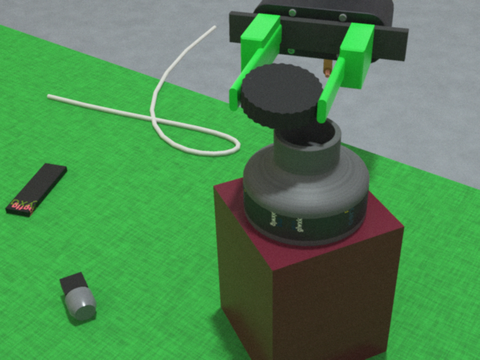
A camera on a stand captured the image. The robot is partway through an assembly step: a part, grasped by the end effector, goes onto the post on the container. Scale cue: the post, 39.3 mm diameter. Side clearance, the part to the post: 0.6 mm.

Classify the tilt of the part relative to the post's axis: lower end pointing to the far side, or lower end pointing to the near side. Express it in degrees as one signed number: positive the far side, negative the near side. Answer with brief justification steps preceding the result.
If it were straight, the part would be seen about 59° from end-on
It's seen about 51° from end-on
Its back end leans 59 - 51 = 8° to the near side, so its lower end points to the far side
=> 8
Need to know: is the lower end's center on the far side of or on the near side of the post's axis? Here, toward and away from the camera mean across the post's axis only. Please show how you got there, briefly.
Lower end at [280, 103], post at [307, 130]
Gap along the axis ≈ 15.6 mm
Pushed straight on, it lands at [280, 126]
Its miss has a component of 3.8 px to the far side
Scale that way ≈ 0.93 px/mm
Offset = 3.8 / 0.93 = 4.1 mm
=> far side
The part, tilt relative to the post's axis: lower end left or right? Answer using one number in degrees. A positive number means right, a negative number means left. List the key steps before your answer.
Lower end at [280, 103]
10 mm back along its center line: [282, 89]
If it were straight, that would be at [280, 88]
The difference has a component of 1.4 px right
At about 1.78 px/mm, that's 1.4 / 1.78 = 0.8 mm
Its back end leans asin(0.8 / 10) = 5° that way, so its lower end points left
=> -5
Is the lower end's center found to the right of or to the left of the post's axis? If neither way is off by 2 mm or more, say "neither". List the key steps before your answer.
Lower end at [280, 103], post at [307, 130]
Gap along the axis ≈ 15.6 mm
Pushed straight on, it lands at [280, 126]
Its miss has a component of 27.0 px left
Scale that way ≈ 1.72 px/mm
Offset = 27.0 / 1.72 = 15.7 mm
=> left
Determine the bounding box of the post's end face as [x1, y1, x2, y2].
[274, 113, 339, 149]
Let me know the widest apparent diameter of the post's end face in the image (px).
65
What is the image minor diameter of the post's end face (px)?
35
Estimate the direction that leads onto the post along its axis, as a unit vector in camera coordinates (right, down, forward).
[0.03, 0.80, 0.60]
